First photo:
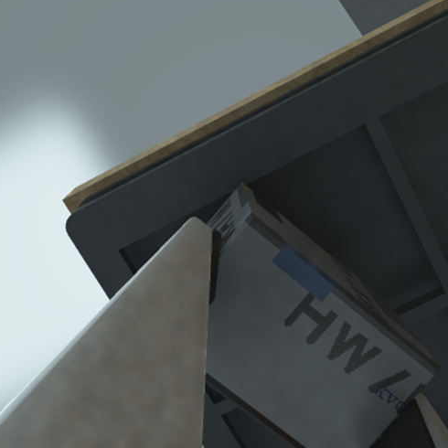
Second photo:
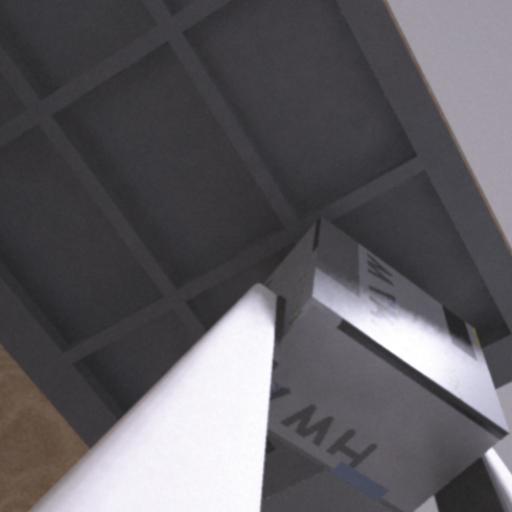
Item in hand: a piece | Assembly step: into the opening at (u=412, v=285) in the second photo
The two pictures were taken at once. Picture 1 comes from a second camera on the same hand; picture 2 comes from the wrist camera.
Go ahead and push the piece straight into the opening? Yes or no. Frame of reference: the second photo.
No. Swing the piece's back end 3° to the right and 5° nearer to the camera, pivoting on its leading end. Roll it 22° clockwise, as seen from its back end. Shift the piece 14 mm to the right and 3 mm nearer to the camera. Then slide it straight in.
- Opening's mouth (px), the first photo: (222, 303)
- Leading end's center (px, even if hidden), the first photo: (276, 289)
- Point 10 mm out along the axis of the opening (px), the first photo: (221, 321)
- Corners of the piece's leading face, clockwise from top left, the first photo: (242, 186), (382, 302), (308, 385), (166, 275)
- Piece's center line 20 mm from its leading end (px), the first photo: (286, 319)
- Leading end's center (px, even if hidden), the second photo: (360, 314)
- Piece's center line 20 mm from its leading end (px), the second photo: (361, 364)
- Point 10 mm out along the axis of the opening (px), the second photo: (418, 302)
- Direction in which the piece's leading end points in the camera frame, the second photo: [0.03, -0.42, 0.90]
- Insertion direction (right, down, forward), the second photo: [-0.01, -0.33, 0.94]
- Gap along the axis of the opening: 4 mm
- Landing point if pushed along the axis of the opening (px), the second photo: (359, 307)
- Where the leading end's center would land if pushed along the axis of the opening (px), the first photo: (275, 282)
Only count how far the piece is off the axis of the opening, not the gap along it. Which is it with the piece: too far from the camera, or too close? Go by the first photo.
Too close to the camera, 5 mm.
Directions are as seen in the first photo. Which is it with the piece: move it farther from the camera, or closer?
Move it farther from the camera, 5 mm.
